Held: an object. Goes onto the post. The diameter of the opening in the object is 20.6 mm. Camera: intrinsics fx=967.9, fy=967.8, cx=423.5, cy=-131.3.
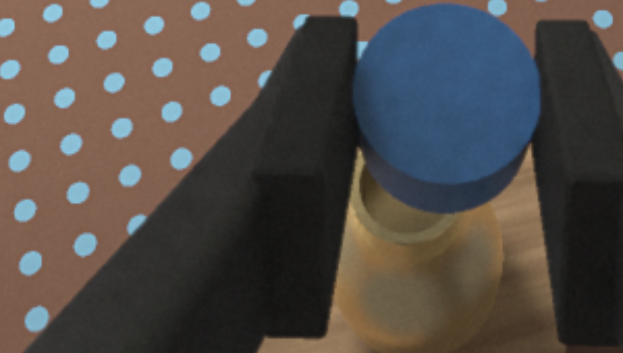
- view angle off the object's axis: 19 degrees
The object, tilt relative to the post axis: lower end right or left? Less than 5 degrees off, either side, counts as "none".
none
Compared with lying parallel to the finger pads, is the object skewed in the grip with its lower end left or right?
left
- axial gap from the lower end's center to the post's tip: 35.6 mm
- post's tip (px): (407, 183)
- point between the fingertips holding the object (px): (445, 84)
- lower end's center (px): (443, 126)
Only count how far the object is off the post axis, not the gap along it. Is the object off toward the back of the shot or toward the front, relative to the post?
Toward the front
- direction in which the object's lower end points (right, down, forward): [-0.02, 0.56, 0.83]
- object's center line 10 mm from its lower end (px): (446, 99)
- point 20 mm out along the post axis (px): (403, 145)
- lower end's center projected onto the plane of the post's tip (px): (442, 198)
